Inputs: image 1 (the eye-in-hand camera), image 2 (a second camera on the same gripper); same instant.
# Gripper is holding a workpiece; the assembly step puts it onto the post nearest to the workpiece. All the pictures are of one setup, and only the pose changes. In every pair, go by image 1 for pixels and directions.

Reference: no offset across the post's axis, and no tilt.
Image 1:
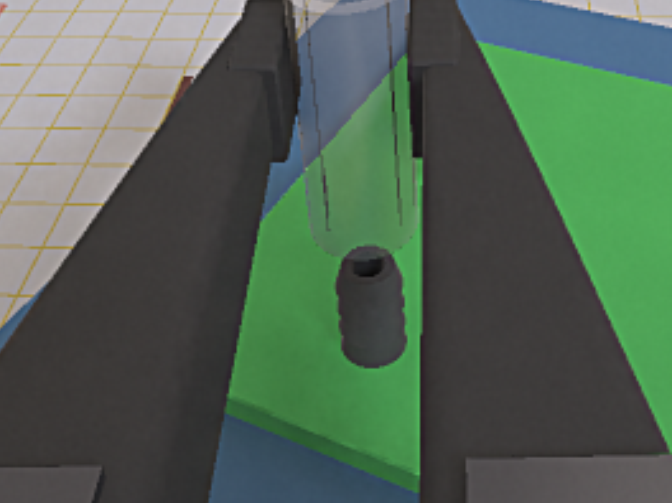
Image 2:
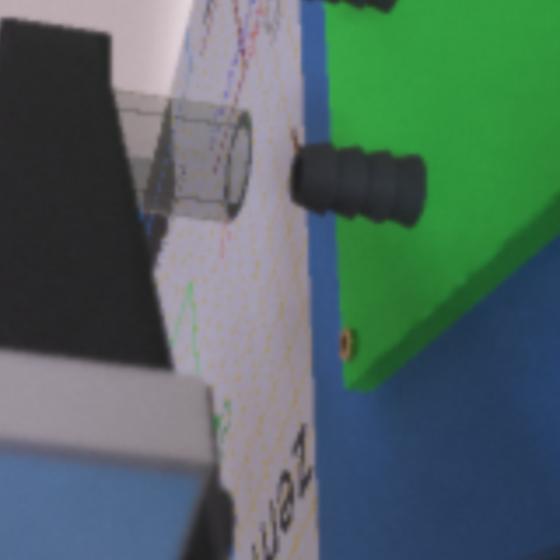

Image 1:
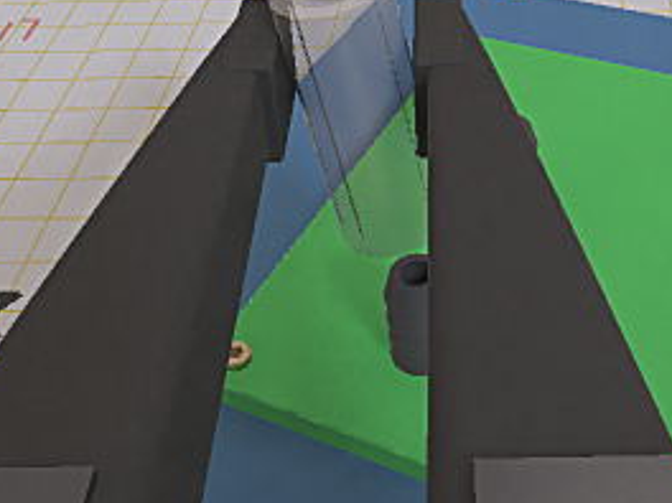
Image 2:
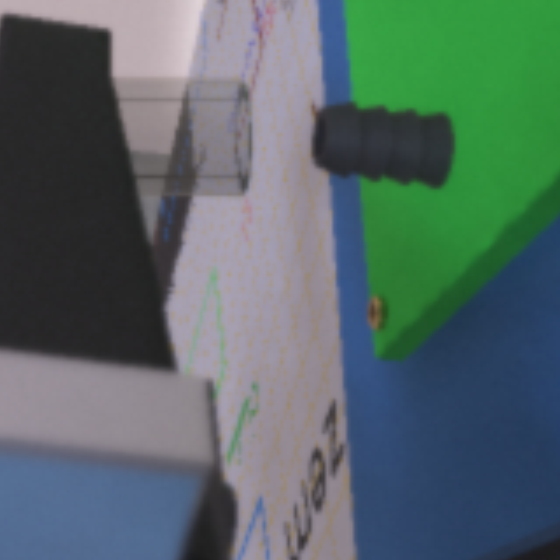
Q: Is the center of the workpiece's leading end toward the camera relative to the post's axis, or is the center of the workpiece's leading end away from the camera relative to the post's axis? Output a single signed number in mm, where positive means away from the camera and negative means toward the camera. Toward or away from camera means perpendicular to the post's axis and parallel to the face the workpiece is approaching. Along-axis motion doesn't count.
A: 1.5
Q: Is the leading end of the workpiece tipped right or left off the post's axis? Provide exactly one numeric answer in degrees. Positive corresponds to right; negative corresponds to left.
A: 7.3
